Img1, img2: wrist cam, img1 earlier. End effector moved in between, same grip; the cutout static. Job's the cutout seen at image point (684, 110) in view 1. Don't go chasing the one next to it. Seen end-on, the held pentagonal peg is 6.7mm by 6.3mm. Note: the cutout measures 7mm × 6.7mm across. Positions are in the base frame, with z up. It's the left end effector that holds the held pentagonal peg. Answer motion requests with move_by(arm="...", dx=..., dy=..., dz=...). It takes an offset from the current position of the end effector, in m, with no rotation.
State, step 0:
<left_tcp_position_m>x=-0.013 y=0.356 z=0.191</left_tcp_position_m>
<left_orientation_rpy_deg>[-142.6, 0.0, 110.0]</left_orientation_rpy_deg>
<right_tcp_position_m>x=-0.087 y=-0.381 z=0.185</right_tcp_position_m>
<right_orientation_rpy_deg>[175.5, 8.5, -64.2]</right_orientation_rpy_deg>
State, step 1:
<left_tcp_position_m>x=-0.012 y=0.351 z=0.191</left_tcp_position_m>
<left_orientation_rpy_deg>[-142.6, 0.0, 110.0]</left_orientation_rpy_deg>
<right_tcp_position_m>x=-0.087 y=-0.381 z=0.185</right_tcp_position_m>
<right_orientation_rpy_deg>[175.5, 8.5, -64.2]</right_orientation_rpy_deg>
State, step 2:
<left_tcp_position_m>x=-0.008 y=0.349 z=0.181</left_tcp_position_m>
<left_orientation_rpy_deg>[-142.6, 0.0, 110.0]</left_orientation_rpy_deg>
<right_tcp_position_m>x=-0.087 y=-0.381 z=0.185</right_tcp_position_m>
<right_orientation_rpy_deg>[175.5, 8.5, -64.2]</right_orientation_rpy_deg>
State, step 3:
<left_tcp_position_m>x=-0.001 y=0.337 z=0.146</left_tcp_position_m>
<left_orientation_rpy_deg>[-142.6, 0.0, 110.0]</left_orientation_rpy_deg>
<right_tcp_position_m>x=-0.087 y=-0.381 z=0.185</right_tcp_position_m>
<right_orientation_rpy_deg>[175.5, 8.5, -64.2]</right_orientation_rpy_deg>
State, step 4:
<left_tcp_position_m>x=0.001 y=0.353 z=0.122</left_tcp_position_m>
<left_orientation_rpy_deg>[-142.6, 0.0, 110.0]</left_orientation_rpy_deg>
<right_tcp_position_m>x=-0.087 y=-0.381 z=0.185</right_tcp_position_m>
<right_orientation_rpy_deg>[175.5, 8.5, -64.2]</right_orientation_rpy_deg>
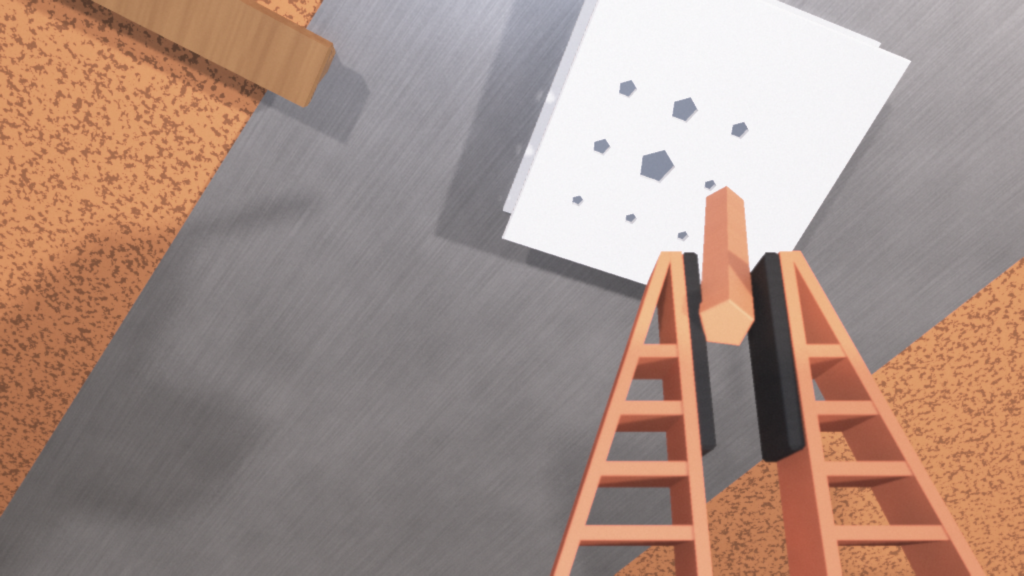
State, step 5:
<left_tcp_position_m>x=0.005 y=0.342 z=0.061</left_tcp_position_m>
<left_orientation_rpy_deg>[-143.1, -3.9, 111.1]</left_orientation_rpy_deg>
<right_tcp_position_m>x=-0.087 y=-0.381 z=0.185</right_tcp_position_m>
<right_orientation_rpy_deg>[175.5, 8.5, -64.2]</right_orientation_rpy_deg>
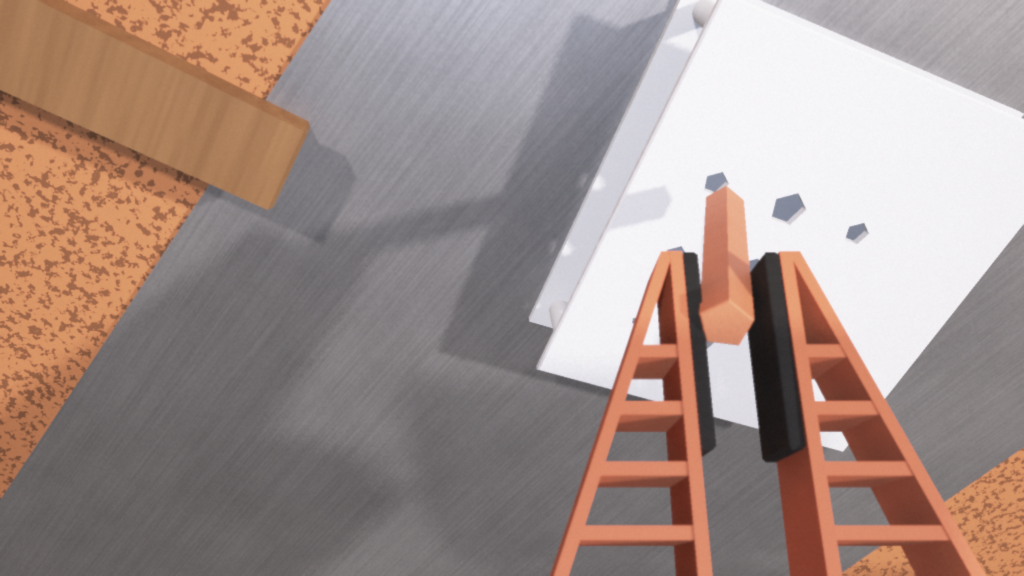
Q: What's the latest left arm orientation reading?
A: [-143.1, -3.9, 111.1]

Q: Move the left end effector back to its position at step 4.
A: move_by(arm="left", dx=-0.004, dy=0.011, dz=0.061)
